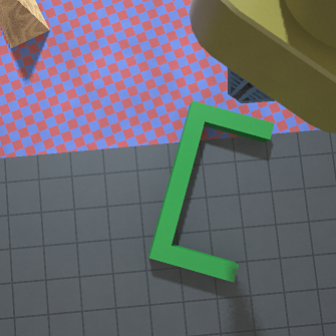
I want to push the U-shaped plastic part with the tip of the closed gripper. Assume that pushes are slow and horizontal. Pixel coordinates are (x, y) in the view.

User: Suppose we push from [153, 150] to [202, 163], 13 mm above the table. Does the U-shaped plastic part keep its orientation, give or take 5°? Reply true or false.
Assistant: false
